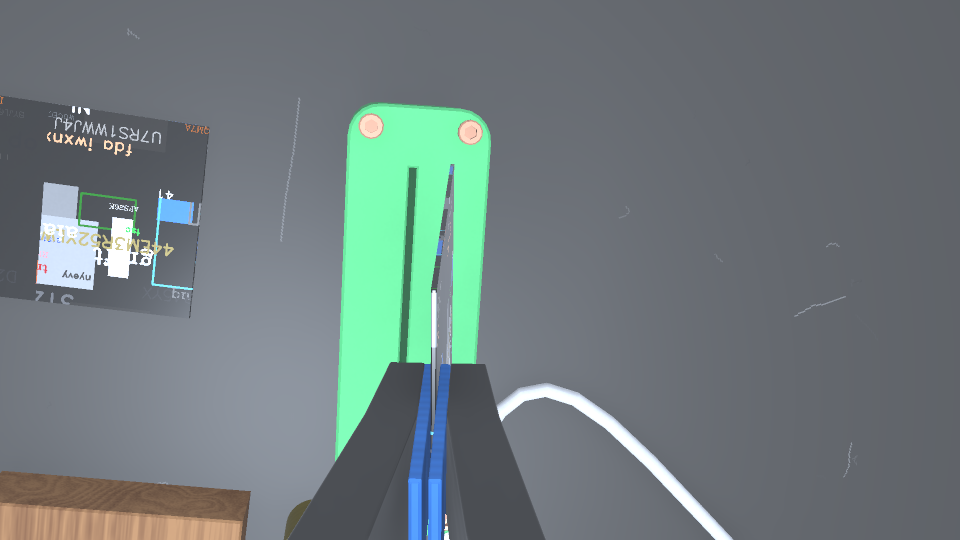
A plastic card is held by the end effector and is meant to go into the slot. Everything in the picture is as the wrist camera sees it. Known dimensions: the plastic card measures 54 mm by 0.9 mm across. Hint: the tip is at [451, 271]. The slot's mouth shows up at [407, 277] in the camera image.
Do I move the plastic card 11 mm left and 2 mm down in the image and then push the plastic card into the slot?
No. Swing the plastic card's rear end 8 deg right and 8 deg up in the image, pivoting on its tip. Twist it 3 deg clockwise, as seen from its rear end. Then make that move, and push it straight in.
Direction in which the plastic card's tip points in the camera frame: [0.00, -0.33, 0.94]
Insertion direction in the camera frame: [-0.14, -0.20, 0.97]
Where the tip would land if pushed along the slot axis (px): [449, 268]
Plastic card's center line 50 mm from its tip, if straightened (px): [477, 320]
